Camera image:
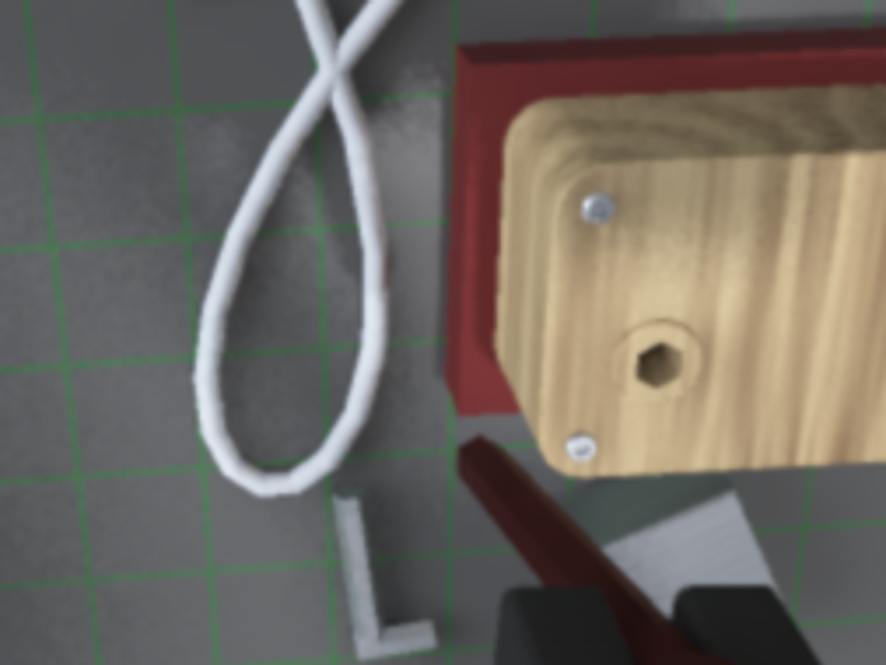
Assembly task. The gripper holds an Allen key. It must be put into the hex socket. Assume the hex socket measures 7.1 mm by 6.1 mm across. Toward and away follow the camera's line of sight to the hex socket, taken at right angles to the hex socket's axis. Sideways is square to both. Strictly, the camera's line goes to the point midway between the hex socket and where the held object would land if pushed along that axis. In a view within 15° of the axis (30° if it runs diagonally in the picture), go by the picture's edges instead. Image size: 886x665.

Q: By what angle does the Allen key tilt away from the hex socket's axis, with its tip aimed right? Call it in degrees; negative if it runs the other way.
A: -8
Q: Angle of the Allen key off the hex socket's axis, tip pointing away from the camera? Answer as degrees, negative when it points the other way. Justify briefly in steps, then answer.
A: If it were straight, the Allen key would be seen about 33° from end-on
It's seen about 18° from end-on
Its rear end leans 33 - 18 = 15° towards the camera, so its tip points away from the camera
Final answer: 15
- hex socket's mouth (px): (659, 365)
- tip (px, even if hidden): (478, 459)
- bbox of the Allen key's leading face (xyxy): [458, 438, 498, 480]
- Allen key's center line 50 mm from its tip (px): (591, 588)
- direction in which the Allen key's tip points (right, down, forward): [-0.05, -0.10, 0.99]
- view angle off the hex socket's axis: 33°
